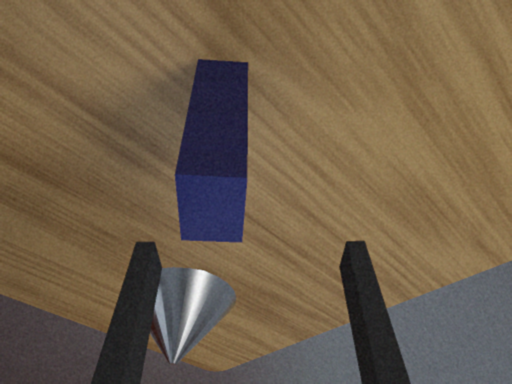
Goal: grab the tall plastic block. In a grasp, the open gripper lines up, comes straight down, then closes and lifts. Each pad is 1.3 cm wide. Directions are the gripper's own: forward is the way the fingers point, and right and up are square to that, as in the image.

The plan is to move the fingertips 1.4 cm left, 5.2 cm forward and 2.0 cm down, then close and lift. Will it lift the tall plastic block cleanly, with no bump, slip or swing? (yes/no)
no
